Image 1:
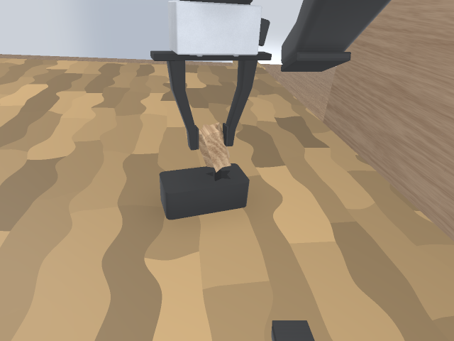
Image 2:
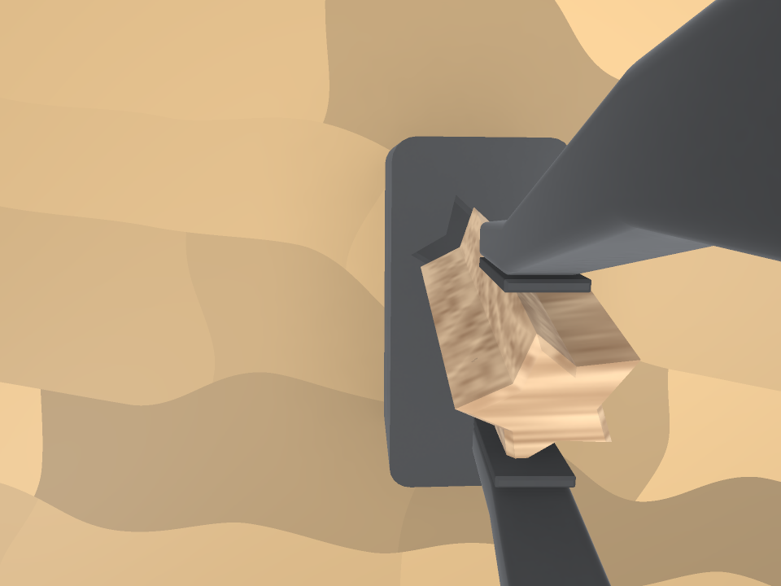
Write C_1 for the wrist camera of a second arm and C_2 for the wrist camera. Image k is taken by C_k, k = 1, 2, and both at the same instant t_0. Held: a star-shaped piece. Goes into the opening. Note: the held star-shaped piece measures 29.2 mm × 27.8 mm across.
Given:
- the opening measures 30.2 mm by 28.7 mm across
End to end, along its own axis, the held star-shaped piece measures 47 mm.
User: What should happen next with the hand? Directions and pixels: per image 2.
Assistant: Swing the star-shaped piece's back end 21° toward the top of the picture, pivoting on its leading end. Then slide it straight in.

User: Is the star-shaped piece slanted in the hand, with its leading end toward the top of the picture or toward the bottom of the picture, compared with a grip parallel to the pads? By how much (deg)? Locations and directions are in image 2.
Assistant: Up, 21°
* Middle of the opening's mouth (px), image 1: (219, 174)
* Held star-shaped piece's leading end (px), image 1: (220, 164)
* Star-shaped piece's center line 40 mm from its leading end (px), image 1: (209, 134)
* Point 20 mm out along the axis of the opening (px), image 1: (220, 158)
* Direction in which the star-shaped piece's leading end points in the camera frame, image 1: [0.26, 0.74, 0.61]
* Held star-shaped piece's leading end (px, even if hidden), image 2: (486, 263)
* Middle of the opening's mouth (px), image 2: (473, 254)
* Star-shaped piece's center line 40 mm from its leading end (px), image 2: (539, 382)
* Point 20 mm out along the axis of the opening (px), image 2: (492, 268)
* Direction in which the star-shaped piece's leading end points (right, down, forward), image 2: [-0.07, -0.54, 0.84]
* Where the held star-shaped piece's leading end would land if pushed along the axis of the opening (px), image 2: (474, 254)
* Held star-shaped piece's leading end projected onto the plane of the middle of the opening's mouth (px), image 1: (219, 174)

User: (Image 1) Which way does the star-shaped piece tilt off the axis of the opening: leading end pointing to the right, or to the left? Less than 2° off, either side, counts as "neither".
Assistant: Right

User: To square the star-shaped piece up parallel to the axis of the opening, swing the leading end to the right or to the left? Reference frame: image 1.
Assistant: Left
